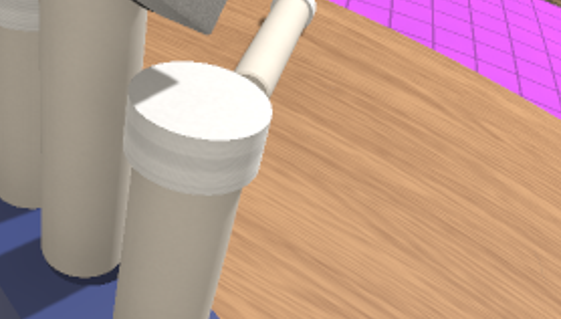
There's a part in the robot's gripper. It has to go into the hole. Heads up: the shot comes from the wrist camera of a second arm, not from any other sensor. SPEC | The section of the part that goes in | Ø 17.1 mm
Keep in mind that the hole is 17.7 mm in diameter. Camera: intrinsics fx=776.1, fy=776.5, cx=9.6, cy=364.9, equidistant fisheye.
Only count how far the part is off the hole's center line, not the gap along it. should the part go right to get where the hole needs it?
yes
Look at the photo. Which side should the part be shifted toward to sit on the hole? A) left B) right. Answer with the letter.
B
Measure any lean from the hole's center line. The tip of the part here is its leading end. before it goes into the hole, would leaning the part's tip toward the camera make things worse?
no
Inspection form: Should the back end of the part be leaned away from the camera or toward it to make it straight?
The back end should be leaned 3° away from the camera.
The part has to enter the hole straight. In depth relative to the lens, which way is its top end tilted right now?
Toward the lens
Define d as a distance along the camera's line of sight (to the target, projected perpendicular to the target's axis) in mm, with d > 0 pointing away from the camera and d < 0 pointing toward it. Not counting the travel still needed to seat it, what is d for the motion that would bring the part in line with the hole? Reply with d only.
-0.9
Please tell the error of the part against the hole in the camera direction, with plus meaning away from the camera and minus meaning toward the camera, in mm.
+0.9 mm
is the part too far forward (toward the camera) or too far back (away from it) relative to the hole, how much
too far back, 0.9 mm
